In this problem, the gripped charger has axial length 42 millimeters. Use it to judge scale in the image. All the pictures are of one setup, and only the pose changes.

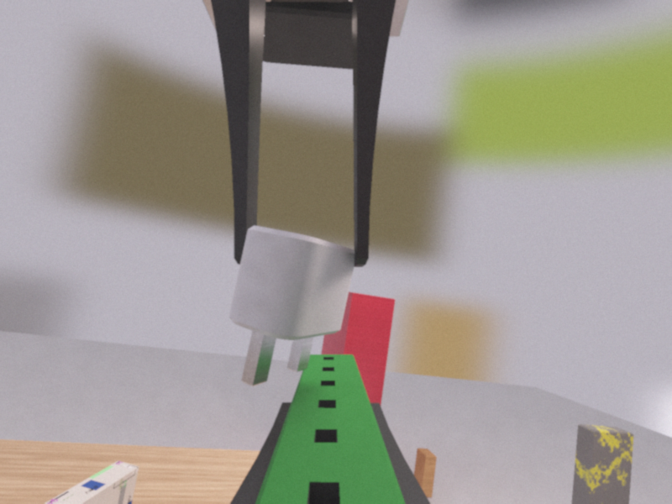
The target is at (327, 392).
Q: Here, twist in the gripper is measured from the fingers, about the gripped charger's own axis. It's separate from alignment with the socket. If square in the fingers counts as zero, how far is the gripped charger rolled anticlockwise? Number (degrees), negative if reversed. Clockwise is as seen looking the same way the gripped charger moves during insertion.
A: -28
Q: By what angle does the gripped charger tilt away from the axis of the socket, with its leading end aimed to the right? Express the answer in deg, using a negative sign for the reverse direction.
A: -12
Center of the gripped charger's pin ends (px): (277, 375)

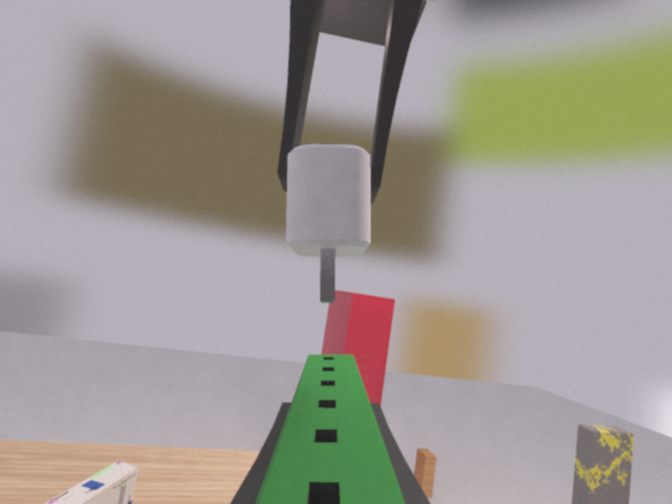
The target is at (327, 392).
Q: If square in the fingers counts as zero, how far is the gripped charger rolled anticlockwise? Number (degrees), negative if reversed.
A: 0
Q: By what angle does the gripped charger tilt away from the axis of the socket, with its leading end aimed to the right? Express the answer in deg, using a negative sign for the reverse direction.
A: 0
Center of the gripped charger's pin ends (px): (327, 301)

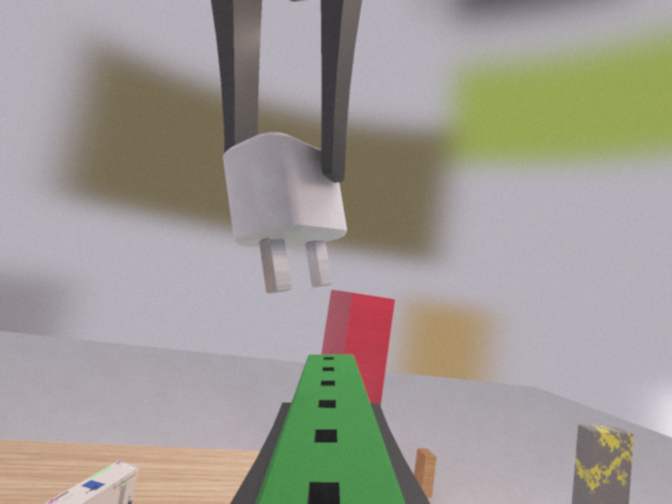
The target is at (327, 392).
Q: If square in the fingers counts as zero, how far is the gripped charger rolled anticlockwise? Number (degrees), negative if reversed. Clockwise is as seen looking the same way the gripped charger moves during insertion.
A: -16
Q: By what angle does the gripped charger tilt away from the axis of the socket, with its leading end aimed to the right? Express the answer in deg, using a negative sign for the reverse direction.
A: +9
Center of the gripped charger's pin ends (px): (302, 289)

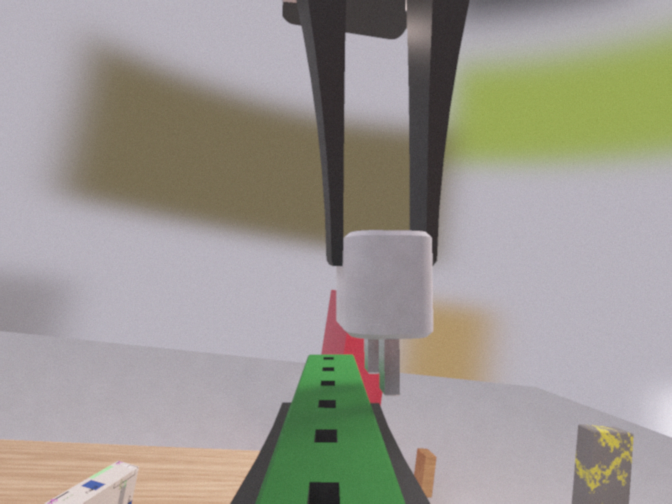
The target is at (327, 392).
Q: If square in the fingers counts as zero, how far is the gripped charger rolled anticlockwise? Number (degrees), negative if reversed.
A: -1
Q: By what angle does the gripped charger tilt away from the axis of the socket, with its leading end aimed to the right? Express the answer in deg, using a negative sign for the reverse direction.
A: 0
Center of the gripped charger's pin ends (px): (379, 381)

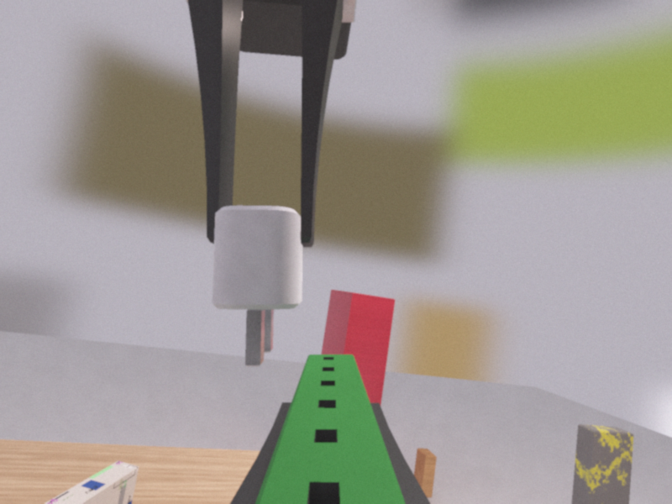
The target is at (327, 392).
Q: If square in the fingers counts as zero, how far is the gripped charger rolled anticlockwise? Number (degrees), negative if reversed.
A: +2
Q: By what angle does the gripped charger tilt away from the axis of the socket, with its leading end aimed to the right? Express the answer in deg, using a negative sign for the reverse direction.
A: 0
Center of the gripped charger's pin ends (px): (260, 357)

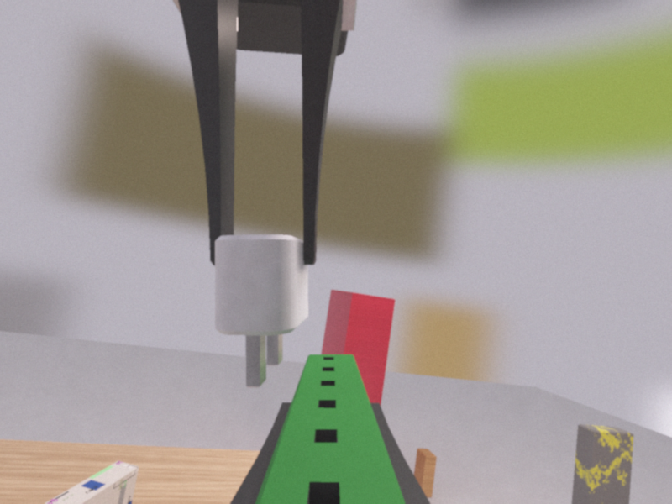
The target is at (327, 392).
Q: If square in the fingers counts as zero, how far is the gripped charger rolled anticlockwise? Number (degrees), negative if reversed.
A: -5
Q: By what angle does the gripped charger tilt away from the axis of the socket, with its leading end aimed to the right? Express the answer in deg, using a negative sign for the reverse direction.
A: +1
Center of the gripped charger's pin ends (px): (266, 373)

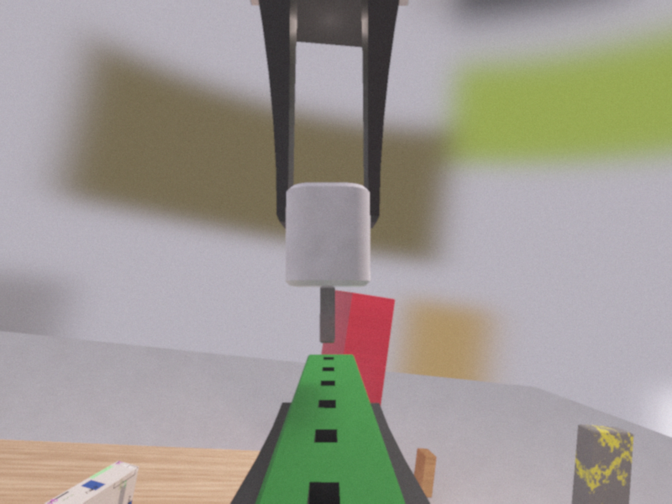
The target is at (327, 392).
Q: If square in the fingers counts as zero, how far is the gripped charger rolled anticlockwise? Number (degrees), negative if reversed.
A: 0
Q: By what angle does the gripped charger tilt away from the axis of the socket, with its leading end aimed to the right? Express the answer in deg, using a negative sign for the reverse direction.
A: 0
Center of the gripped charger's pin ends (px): (327, 336)

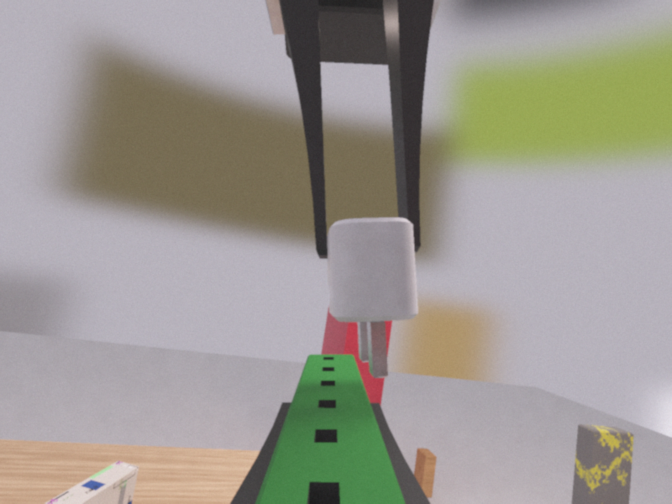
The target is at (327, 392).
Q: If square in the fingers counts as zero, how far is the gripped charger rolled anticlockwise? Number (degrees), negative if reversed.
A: +3
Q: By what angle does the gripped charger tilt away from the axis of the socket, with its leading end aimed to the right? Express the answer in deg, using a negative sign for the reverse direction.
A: +2
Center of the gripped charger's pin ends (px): (371, 367)
